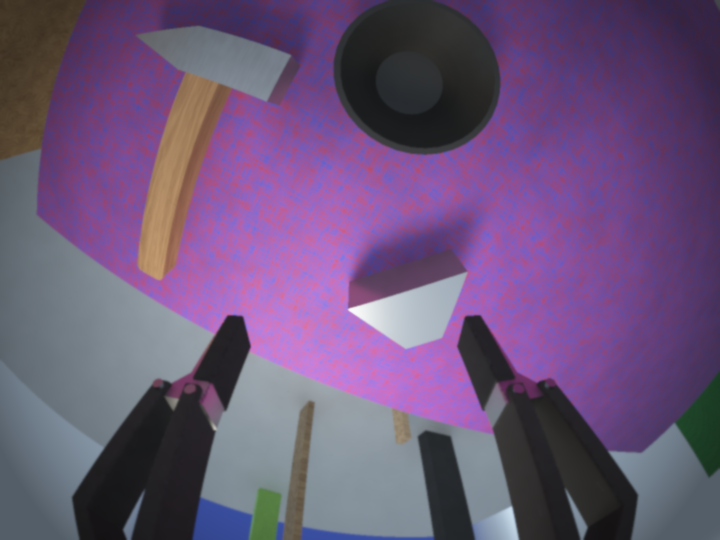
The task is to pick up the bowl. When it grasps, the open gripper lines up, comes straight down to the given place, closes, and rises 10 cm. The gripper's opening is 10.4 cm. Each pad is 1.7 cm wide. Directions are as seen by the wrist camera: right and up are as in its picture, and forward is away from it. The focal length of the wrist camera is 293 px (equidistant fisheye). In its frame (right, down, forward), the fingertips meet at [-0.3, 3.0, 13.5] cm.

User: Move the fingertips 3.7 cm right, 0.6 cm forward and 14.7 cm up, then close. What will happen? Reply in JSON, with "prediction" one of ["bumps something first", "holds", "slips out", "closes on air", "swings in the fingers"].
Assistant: {"prediction": "holds"}

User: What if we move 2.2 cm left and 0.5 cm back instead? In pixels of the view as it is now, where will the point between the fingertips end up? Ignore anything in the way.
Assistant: [306, 336]

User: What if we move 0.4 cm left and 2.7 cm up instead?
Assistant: [346, 278]

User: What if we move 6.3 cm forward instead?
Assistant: [355, 314]

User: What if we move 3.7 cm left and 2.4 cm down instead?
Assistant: [279, 378]
